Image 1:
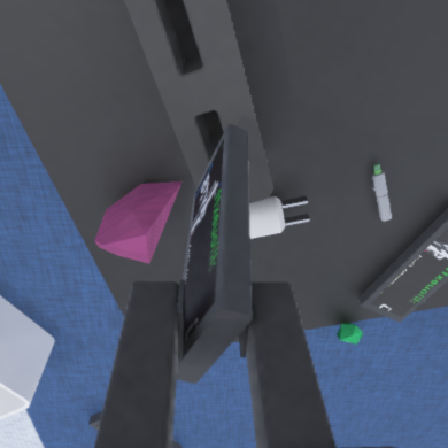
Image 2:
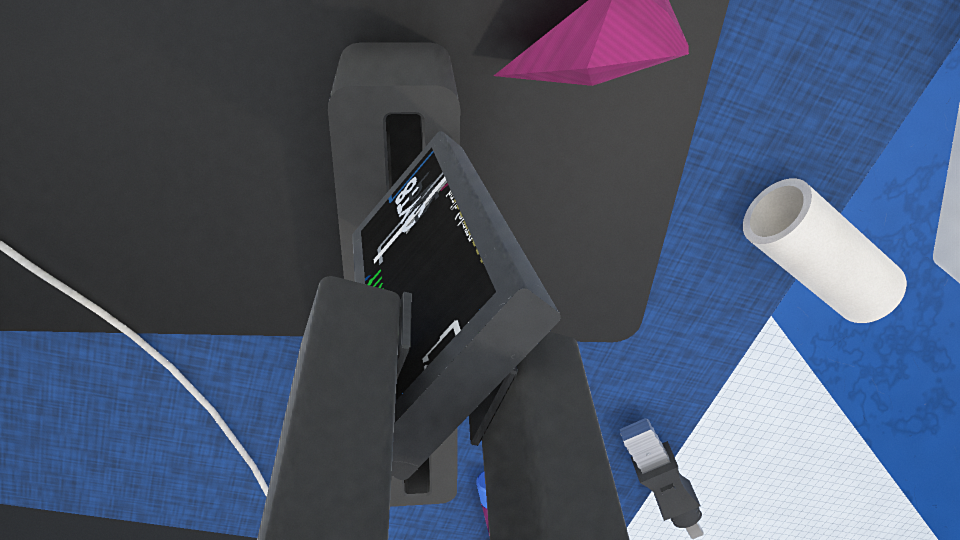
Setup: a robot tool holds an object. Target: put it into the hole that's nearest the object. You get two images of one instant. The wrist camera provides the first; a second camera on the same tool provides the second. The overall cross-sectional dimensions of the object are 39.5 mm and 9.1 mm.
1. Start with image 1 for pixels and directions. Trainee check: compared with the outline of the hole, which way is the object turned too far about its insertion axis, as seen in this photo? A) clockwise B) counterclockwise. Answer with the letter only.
A
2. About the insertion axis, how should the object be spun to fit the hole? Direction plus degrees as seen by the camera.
CCW 41°
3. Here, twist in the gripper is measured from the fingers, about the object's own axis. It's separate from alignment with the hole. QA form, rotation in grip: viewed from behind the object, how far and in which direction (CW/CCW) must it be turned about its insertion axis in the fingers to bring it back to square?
22° CCW
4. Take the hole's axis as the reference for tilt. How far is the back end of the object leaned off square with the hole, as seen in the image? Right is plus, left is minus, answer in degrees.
-3°
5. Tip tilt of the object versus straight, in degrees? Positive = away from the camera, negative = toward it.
-8°
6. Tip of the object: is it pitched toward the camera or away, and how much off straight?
Toward, 8°
